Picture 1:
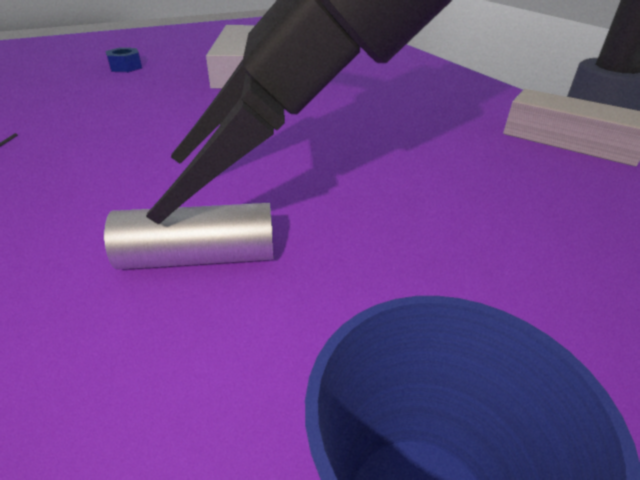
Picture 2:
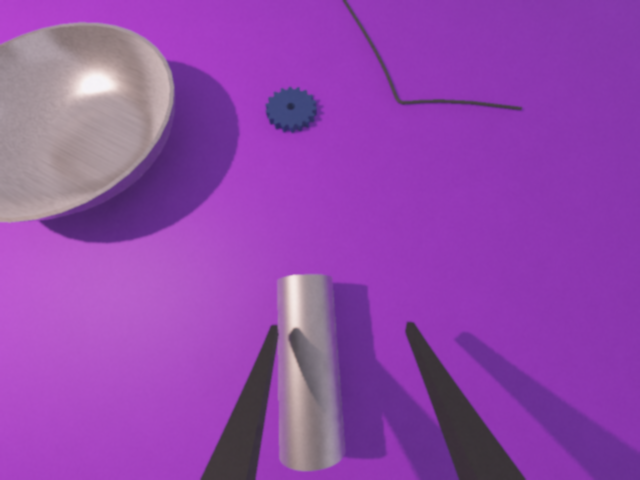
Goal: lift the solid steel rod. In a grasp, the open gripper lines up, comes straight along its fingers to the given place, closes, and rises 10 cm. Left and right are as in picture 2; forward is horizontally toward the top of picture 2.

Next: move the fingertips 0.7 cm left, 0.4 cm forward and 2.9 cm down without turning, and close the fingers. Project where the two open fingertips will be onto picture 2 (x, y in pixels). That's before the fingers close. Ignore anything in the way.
(274, 320) and (379, 317)

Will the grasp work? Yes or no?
Yes
